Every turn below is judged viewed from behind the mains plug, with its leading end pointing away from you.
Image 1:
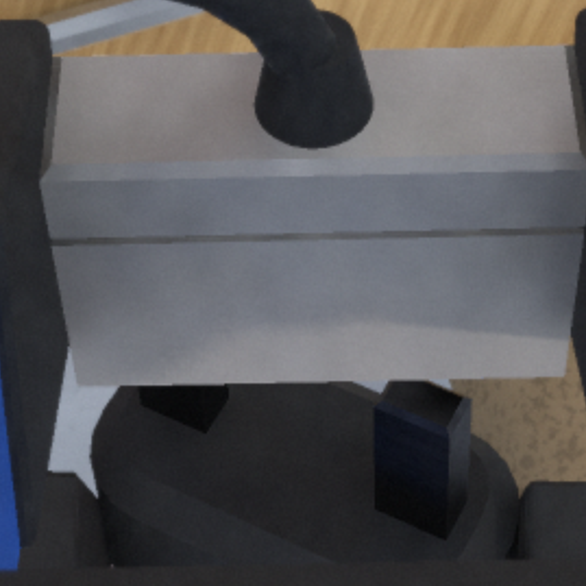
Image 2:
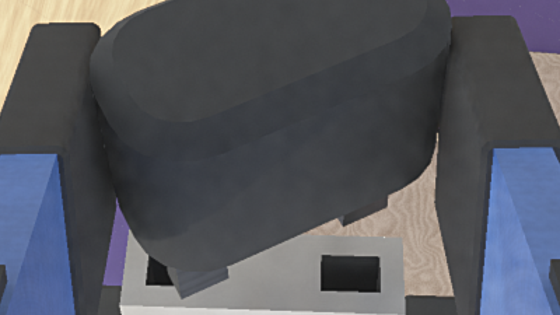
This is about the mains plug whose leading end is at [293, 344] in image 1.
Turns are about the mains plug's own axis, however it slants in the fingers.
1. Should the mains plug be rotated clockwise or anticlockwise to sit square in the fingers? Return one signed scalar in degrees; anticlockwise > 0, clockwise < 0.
-26
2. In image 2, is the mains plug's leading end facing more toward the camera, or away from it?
away
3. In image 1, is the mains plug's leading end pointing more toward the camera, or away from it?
toward
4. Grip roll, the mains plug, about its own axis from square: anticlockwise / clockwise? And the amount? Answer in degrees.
anticlockwise, 26°
